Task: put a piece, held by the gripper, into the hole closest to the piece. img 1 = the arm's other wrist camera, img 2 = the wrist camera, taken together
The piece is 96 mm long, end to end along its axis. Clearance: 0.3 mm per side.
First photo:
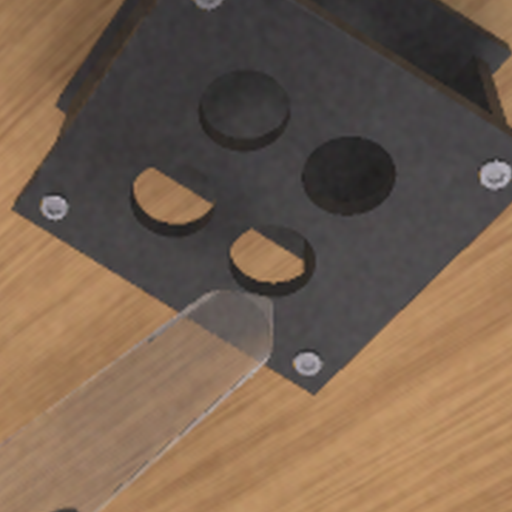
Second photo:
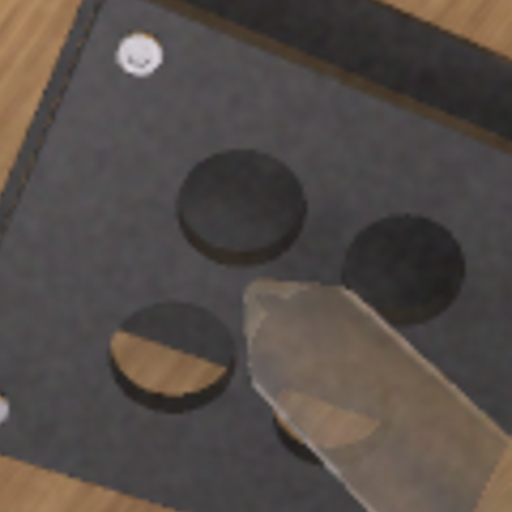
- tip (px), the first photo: [263, 305]
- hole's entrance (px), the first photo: [271, 262]
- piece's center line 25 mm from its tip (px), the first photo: [186, 368]
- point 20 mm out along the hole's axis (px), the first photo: [268, 330]
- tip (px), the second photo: [259, 294]
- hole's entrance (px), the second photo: [242, 209]
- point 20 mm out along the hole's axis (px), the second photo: [244, 280]
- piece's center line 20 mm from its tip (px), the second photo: [352, 387]
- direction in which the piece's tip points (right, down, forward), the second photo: [-0.59, -0.42, 0.69]
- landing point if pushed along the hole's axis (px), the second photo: [255, 230]
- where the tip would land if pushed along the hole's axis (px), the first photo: [266, 247]

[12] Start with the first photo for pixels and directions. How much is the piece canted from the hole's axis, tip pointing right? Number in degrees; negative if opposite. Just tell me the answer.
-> 22.2

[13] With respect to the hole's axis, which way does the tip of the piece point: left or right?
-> right

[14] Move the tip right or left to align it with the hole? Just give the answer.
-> right

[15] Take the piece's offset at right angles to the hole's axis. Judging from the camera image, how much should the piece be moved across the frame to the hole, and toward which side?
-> 1 mm toward the right

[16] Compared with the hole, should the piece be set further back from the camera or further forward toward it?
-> Further back

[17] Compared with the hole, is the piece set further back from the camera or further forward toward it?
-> Further forward

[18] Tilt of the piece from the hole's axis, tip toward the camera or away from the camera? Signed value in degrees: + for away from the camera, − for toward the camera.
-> 9.9

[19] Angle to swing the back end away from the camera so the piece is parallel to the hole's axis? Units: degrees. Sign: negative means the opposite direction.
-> 9.9

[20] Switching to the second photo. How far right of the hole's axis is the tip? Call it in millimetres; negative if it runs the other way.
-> 1

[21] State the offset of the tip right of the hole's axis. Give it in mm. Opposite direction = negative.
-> 1
